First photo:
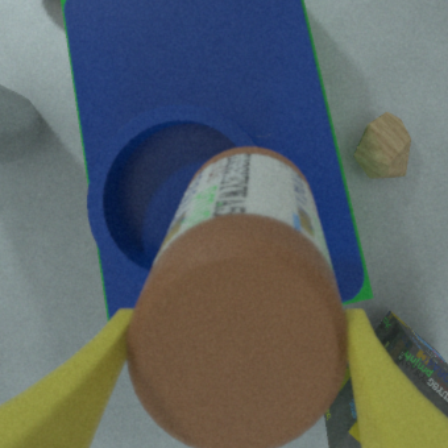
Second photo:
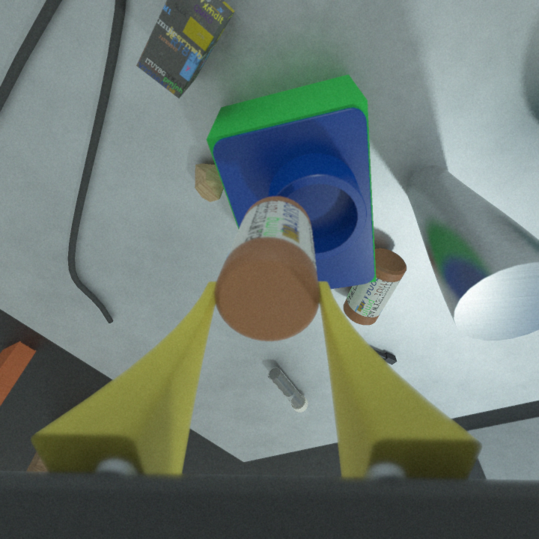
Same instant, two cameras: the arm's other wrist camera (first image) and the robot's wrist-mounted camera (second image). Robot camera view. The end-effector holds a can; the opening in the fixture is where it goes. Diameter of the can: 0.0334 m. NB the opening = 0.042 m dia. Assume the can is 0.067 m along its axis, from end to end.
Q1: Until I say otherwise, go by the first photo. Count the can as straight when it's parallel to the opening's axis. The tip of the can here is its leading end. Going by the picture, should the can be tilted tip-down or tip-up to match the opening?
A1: tip-down

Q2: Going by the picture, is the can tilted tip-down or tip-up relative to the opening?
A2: tip-up

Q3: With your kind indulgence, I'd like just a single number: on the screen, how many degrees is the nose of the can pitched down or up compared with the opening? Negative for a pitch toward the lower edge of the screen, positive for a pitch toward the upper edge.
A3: +14°

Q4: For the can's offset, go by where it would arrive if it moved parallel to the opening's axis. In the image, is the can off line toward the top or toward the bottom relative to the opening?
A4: Toward the bottom

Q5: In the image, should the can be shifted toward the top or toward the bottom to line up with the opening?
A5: Toward the top

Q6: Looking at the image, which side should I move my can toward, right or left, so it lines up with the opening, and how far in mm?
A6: Left, 20 mm

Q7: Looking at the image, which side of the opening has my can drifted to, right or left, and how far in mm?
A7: Right, 20 mm

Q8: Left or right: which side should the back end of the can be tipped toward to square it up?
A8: Left

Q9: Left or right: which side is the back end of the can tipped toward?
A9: Right

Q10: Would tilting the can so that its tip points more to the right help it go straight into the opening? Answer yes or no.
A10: yes
